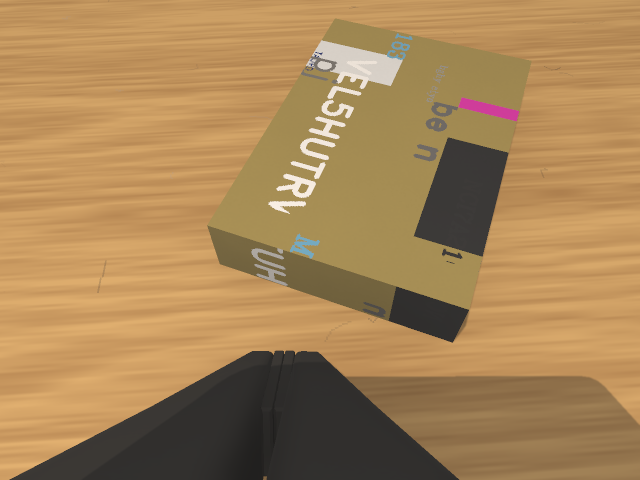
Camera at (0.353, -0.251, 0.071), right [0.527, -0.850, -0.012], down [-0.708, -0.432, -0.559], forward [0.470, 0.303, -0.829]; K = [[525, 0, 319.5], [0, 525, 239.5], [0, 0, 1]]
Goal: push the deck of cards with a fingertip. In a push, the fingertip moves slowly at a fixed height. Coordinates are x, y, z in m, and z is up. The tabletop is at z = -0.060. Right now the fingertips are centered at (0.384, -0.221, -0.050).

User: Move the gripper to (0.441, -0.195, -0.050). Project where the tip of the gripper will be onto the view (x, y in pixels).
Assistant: (319, 176)

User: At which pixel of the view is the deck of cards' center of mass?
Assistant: (385, 156)

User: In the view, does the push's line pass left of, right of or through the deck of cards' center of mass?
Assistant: Left of it

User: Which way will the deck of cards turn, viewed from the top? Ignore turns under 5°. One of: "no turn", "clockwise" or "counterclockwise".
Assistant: clockwise

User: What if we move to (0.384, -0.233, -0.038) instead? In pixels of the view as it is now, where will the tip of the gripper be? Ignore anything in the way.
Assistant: (329, 385)
